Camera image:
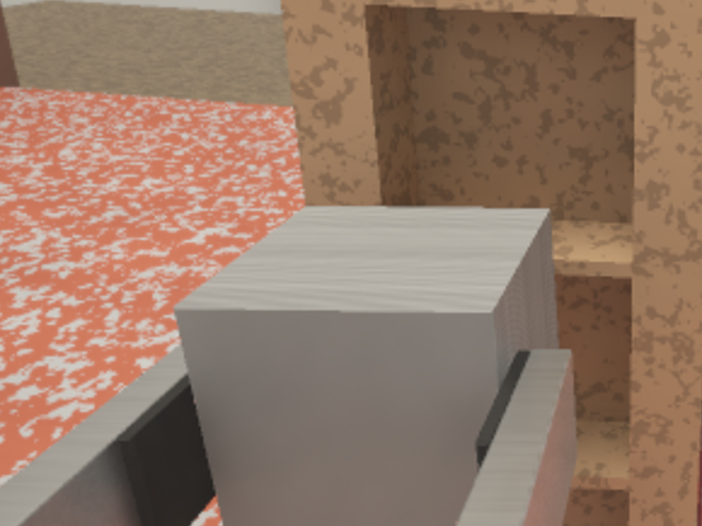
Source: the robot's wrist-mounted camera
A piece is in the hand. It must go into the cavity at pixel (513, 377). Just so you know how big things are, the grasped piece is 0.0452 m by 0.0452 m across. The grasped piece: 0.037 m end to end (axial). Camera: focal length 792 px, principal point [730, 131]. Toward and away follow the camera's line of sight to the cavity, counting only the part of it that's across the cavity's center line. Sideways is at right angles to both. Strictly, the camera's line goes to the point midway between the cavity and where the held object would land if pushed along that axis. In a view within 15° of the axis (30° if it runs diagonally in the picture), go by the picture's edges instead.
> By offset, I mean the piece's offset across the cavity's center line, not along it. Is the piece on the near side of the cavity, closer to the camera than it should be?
Yes
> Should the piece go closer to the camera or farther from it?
Farther
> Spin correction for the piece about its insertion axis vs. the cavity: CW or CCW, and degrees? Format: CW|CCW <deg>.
CW 2
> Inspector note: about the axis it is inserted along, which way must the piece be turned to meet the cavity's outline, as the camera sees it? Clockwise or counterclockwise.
clockwise
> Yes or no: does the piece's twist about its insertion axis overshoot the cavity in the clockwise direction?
No
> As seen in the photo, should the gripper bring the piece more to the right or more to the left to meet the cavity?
It should bring it more to the right.
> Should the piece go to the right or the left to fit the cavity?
It should go to the right.
